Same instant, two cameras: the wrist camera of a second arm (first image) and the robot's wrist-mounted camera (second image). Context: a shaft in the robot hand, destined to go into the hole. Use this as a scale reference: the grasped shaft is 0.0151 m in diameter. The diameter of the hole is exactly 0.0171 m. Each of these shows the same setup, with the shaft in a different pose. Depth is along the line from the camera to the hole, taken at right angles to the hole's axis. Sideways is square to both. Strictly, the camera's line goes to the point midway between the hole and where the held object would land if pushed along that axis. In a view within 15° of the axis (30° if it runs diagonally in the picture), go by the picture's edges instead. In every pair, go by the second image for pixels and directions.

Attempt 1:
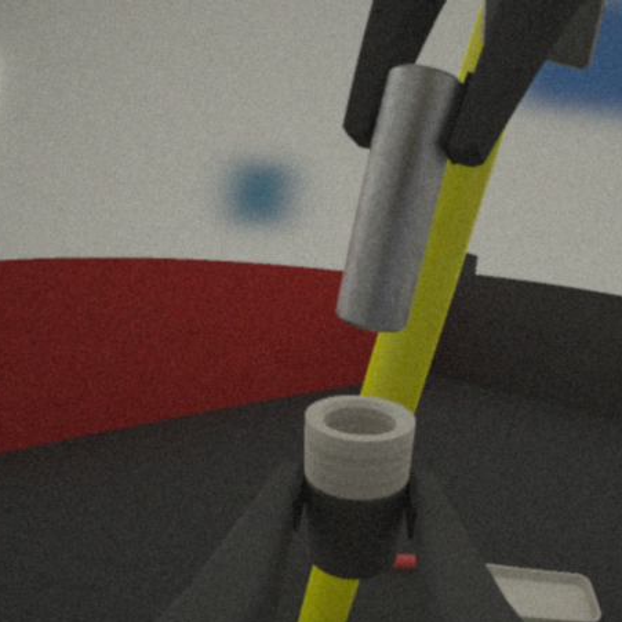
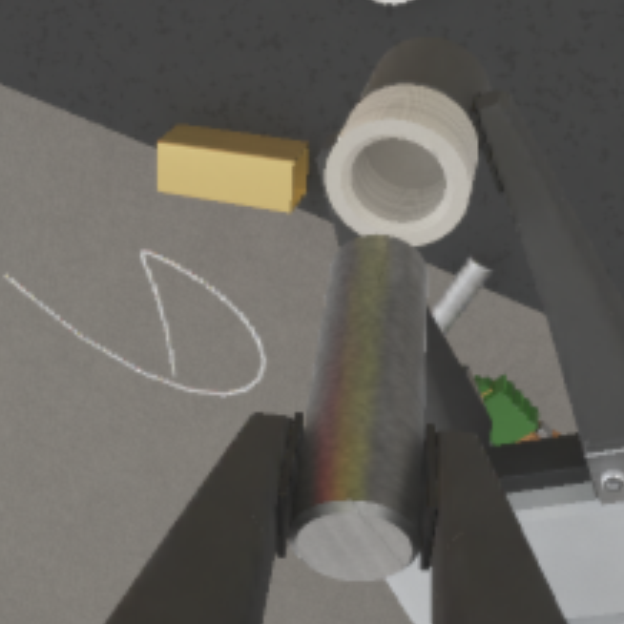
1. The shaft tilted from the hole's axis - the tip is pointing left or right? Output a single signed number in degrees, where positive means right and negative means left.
-7.7
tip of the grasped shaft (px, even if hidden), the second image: [379, 270]
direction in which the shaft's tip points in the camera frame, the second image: [0.00, -0.63, 0.78]

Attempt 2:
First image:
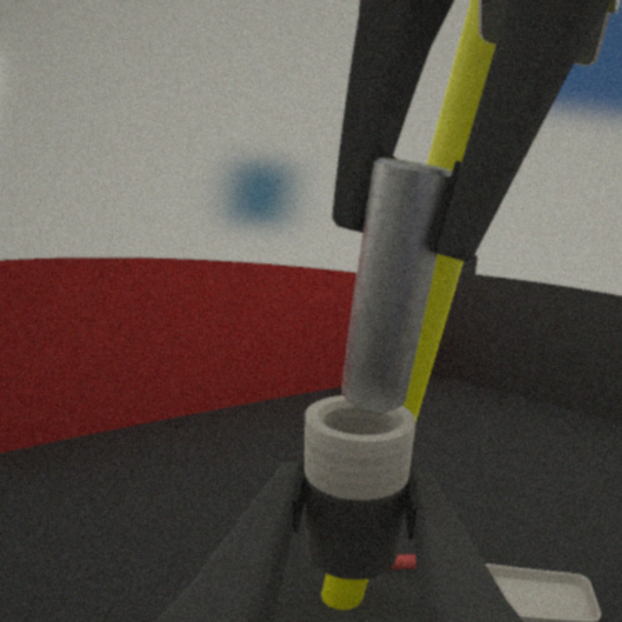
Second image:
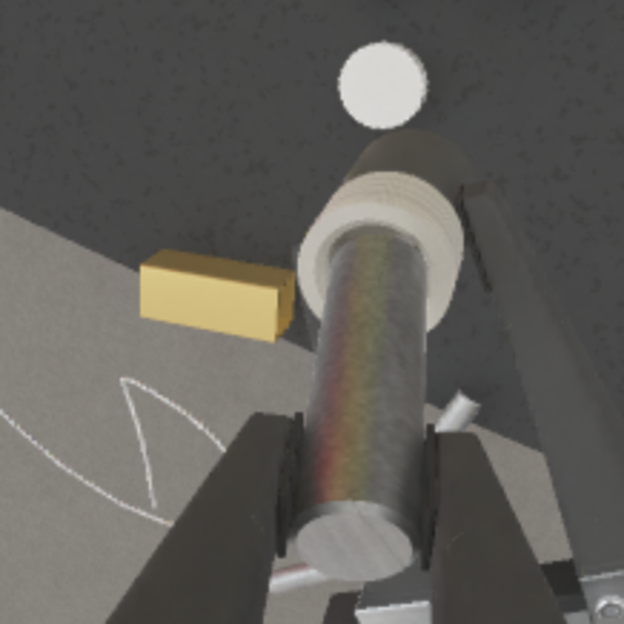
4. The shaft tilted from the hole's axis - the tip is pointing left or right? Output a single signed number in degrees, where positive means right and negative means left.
-11.0
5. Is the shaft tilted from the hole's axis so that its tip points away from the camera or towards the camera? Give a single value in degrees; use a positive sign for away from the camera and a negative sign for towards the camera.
-6.8
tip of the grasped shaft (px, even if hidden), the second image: [379, 270]
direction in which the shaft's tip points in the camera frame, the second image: [0.00, -0.63, 0.78]
